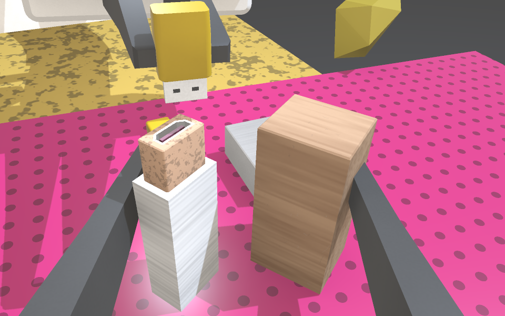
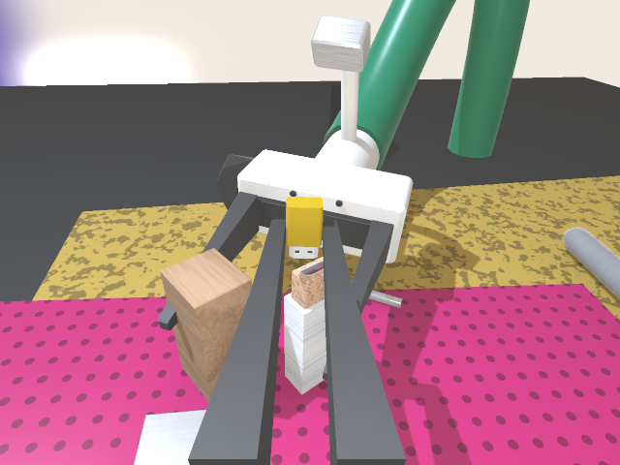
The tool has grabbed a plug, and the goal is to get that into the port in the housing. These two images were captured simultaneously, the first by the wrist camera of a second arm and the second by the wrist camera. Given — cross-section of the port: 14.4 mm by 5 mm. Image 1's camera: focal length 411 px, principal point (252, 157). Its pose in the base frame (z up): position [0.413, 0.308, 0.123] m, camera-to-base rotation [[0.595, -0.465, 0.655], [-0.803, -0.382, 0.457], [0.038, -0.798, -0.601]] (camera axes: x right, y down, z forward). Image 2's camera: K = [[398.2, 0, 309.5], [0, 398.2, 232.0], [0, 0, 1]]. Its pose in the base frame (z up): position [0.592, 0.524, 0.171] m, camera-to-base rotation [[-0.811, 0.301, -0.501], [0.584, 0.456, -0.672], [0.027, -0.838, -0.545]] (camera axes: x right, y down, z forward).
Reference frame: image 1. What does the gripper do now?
Roll the plug 38.8 deg anticlockwise, as seen from its top. Shift the plug 5.4 mm to the left and 3.8 mm nearer to the camera. Then guide it straight in.
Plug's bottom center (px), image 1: (185, 98)
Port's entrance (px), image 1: (171, 130)
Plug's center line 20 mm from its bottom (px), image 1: (181, 40)
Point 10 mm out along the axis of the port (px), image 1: (169, 105)
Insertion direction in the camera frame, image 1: [-0.04, 0.80, 0.60]
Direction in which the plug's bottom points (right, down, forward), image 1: [-0.04, 0.80, 0.60]
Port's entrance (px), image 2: (314, 268)
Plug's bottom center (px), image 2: (303, 256)
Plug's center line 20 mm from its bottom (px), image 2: (304, 221)
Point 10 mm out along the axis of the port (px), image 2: (315, 252)
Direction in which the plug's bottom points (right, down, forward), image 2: [-0.03, 0.84, 0.55]
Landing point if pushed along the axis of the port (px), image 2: (303, 272)
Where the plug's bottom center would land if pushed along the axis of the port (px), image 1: (187, 123)
